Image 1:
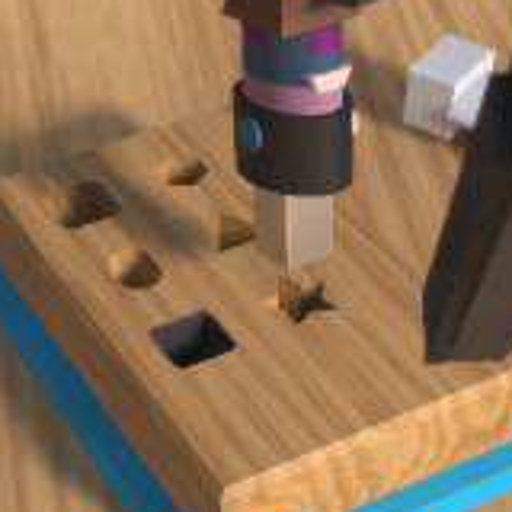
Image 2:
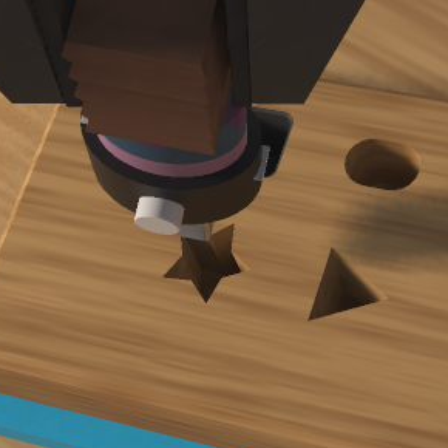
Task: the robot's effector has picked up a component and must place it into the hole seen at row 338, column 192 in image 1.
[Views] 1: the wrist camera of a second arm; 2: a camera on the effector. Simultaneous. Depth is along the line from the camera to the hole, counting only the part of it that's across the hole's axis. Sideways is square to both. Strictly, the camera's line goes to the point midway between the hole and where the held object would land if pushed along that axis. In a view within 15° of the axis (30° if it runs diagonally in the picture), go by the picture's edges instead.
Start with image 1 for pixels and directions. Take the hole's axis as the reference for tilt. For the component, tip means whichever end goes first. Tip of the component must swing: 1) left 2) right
1
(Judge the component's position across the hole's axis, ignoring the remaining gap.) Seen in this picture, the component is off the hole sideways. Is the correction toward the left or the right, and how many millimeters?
Toward the left, 17 mm
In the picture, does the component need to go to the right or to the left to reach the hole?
It needs to go to the left.
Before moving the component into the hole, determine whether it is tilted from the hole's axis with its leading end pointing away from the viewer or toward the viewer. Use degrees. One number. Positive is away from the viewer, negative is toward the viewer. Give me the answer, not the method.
-12
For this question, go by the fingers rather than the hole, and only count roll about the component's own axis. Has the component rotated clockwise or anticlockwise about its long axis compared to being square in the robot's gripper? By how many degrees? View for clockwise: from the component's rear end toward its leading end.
Clockwise, 11°
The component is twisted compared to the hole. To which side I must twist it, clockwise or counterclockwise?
Clockwise
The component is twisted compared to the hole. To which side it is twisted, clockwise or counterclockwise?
Counterclockwise
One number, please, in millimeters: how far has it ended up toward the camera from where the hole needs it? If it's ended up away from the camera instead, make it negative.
-8 mm
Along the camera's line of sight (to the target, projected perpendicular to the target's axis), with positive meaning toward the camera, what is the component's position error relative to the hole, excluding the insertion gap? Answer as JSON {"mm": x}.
{"mm": -8}
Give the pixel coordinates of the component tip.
(294, 252)
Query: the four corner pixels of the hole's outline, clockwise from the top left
(149, 330), (205, 310), (236, 347), (179, 368)
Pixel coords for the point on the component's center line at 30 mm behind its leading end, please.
(291, 69)
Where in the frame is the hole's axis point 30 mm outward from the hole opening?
(189, 188)
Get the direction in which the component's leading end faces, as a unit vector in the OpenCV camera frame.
[0.05, 0.77, 0.64]
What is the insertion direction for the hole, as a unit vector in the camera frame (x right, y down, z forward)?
[0.01, 0.62, 0.79]
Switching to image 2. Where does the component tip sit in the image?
(184, 206)
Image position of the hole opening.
(249, 139)
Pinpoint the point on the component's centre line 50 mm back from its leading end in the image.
(155, 37)
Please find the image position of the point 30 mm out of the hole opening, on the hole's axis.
(206, 25)
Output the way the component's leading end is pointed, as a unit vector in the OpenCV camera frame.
[0.00, 0.27, 0.96]
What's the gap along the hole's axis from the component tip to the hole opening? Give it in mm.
12 mm
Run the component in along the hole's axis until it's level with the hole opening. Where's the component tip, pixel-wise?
(202, 243)
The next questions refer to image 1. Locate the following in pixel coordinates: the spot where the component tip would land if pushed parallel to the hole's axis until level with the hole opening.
(291, 308)
